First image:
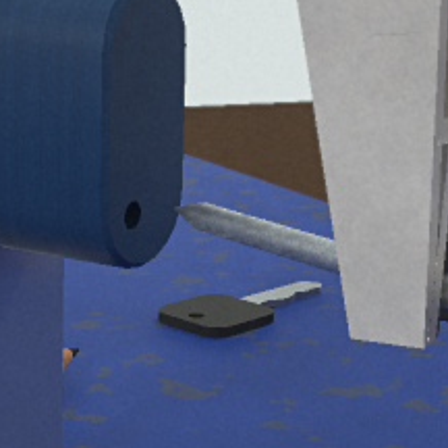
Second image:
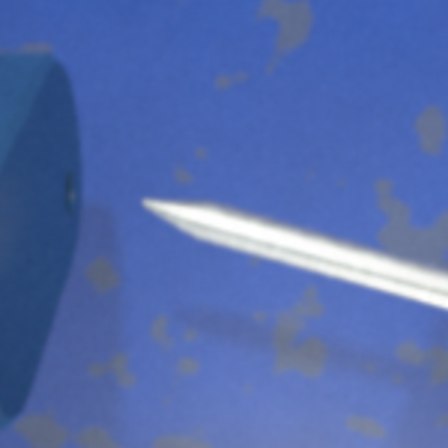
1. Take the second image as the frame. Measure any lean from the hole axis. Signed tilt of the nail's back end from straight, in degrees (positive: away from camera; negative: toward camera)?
+10°
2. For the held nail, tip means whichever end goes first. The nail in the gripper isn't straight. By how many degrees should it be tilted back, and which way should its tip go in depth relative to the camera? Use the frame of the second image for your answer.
10°, tip away from the camera
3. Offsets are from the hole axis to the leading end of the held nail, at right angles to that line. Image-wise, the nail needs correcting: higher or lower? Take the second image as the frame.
Higher
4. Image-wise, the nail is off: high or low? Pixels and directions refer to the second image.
Low
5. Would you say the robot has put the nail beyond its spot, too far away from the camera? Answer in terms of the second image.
No
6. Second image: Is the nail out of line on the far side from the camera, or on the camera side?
On the camera side, 2 mm.
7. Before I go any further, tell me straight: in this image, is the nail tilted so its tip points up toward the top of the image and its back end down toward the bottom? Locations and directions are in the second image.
Yes
